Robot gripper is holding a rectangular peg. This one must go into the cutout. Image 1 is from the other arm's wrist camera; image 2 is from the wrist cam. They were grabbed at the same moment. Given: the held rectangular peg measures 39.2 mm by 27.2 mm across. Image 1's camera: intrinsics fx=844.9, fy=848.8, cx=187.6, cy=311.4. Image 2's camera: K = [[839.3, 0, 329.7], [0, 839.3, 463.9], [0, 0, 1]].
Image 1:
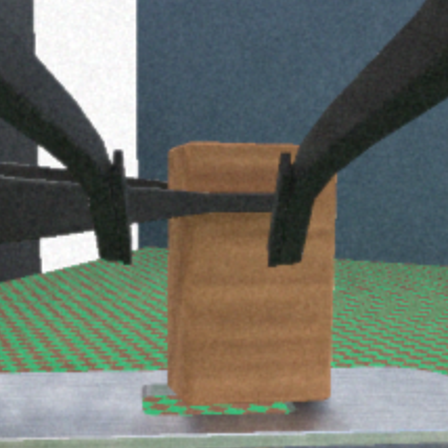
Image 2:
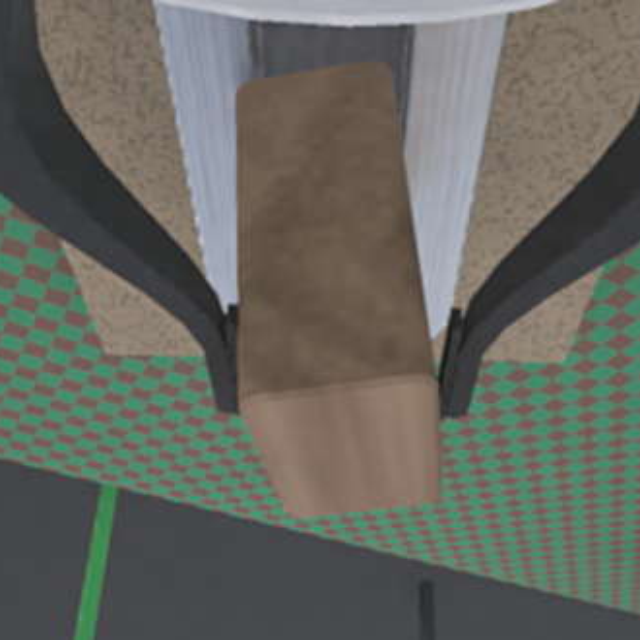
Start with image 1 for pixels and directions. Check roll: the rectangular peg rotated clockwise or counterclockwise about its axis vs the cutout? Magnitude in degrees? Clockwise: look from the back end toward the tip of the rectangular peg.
Counterclockwise, 8°

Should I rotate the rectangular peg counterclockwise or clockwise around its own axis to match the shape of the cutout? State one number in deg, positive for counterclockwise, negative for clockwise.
-8

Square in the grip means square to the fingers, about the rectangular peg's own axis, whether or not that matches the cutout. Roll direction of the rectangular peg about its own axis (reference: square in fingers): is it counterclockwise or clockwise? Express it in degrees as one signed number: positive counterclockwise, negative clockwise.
8

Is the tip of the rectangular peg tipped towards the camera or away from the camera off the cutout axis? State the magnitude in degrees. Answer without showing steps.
Towards, 5°
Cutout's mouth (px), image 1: (215, 397)
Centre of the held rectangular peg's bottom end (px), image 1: (246, 392)
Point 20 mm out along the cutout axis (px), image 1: (216, 325)
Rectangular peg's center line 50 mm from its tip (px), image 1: (249, 204)
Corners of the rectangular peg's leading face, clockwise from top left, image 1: (168, 385), (295, 380), (330, 400), (188, 406)
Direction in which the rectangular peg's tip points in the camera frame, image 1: [-0.01, 0.99, 0.12]
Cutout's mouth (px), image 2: (331, 116)
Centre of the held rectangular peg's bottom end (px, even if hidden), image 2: (326, 158)
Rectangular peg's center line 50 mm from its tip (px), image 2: (345, 379)
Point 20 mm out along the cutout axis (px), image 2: (328, 196)
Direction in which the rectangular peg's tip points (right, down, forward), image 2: [-0.06, -0.88, 0.47]
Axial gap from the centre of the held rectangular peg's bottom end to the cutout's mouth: 2 mm
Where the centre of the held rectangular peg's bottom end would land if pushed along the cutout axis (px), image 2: (326, 153)
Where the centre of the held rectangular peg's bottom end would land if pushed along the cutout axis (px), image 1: (246, 398)

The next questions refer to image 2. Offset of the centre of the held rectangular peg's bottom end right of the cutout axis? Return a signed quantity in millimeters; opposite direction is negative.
-1

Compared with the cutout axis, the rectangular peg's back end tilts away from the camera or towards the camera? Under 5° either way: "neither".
neither

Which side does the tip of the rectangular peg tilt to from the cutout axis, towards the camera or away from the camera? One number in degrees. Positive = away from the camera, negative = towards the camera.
0
